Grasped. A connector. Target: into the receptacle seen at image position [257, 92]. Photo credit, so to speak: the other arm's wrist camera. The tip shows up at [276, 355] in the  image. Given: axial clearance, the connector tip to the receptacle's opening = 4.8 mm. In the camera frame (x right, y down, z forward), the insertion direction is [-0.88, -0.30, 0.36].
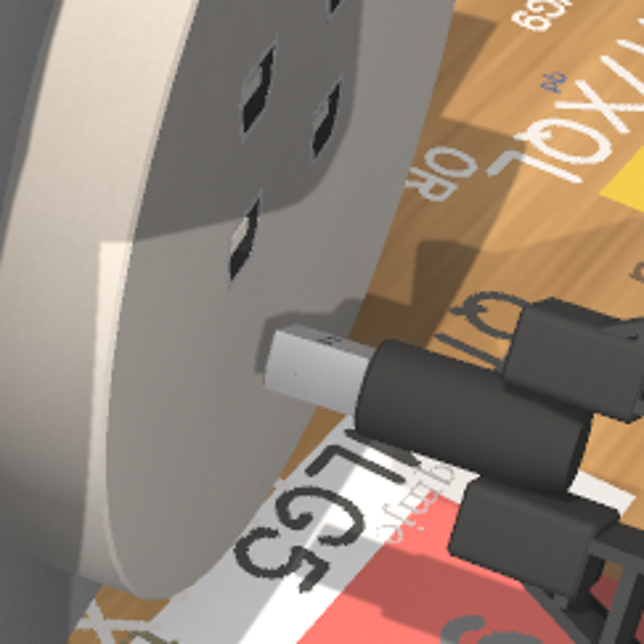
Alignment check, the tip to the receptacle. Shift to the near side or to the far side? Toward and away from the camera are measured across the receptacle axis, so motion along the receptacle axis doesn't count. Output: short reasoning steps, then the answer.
Tip at [276, 355], receptacle at [257, 92]
Gap along the axis ≈ 4.8 mm
Pushed straight in, it lands at [239, 343]
Its miss has a component of 58.4 px to the far side
Scale that way ≈ 2.25 px/mm
Offset = 58.4 / 2.25 = 26.0 mm
Answer: near side
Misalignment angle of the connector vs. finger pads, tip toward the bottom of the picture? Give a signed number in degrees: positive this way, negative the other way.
1
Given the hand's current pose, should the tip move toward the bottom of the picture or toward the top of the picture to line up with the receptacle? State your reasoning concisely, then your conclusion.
Tip at [276, 355], receptacle at [257, 92]
Gap along the axis ≈ 4.8 mm
Pushed straight in, it lands at [239, 343]
Its miss has a component of 244.7 px toward the bottom of the picture
Scale that way ≈ 8.75 px/mm
Offset = 244.7 / 8.75 = 28.0 mm
Answer: up
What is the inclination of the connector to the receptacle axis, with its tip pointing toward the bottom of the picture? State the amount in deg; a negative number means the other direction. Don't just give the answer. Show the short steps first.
Tip at [276, 355]
30 mm back along its center line: [519, 432]
If it were straight, that would be at [520, 434]
The difference has a component of 1.8 px toward the top of the picture
At about 8.71 px/mm, that's 1.8 / 8.71 = 0.2 mm
Its tail end leans asin(0.2 / 30) = 0° that way
Answer: 0
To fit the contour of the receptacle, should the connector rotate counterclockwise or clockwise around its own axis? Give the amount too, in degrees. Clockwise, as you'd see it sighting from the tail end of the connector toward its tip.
counterclockwise, 32 deg
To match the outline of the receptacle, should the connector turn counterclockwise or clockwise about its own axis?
counterclockwise
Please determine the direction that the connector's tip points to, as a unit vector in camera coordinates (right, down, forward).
[-0.87, -0.29, 0.39]
